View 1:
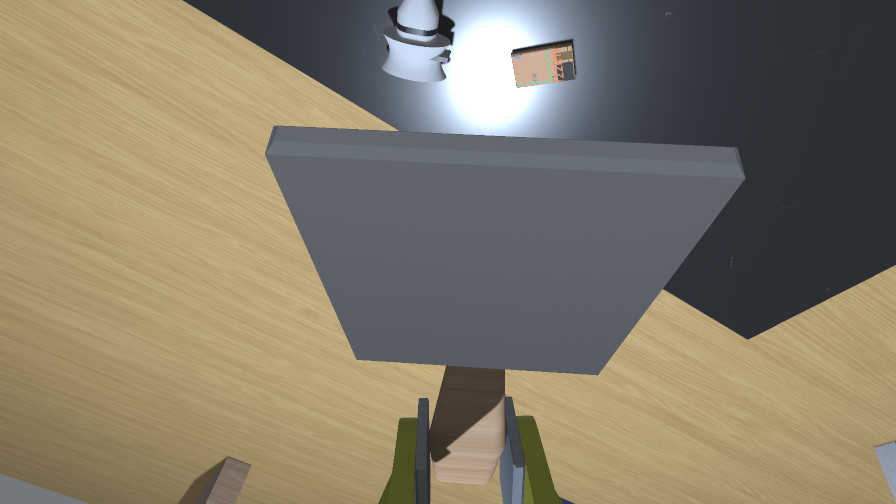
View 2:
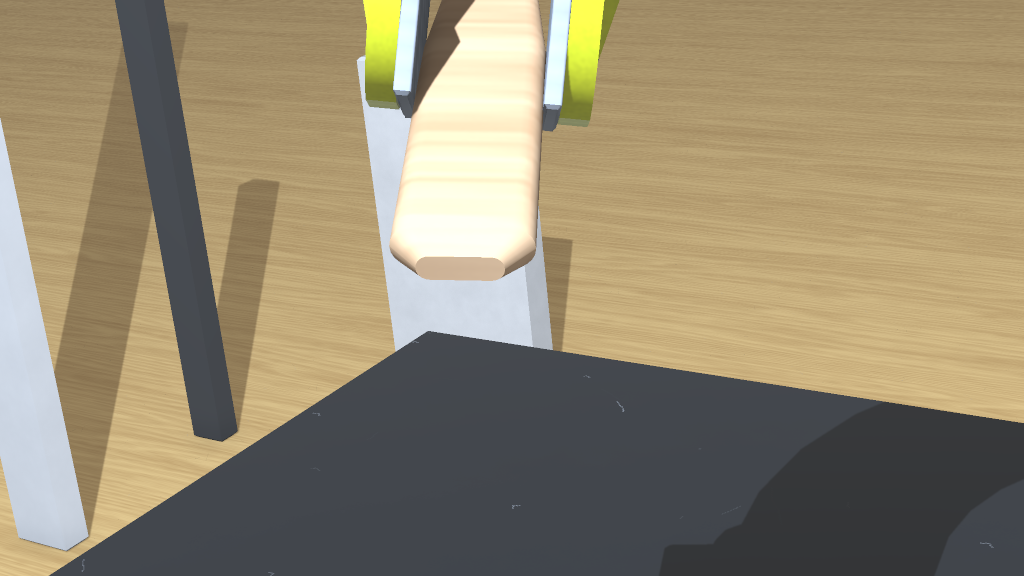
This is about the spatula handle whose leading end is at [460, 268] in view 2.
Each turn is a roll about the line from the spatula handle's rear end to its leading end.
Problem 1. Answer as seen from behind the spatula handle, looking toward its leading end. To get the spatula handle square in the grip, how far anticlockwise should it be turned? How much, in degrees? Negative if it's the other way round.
4.9
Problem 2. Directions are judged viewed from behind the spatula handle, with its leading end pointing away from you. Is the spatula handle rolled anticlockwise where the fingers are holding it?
no
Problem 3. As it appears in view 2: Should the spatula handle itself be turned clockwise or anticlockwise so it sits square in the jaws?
clockwise
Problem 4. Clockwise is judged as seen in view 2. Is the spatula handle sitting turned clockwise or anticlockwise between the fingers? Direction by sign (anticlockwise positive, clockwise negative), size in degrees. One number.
4.9
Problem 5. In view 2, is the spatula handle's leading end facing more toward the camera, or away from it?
toward
